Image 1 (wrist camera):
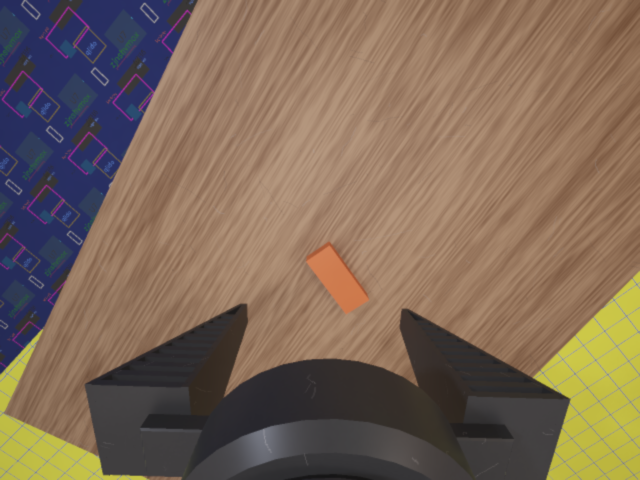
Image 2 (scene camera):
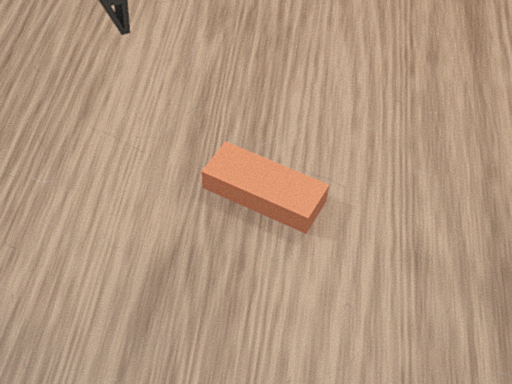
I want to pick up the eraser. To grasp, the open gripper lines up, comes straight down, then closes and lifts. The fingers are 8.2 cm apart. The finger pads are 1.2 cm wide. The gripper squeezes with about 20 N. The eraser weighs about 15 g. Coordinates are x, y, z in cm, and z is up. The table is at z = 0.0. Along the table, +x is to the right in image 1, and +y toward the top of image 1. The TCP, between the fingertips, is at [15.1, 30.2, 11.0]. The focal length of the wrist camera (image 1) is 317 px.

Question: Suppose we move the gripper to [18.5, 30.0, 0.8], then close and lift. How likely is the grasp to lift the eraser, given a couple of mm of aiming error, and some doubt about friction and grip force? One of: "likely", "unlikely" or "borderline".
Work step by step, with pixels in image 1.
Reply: Open fingertips: [315, 255] and [411, 258]
Their height above the table: 0.8 cm
Way in: a finger hits the eraser at [310, 263].
Answer: unlikely

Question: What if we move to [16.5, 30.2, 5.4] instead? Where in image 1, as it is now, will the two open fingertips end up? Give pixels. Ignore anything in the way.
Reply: [285, 273] and [401, 277]

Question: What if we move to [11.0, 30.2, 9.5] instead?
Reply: [183, 300] and [324, 304]
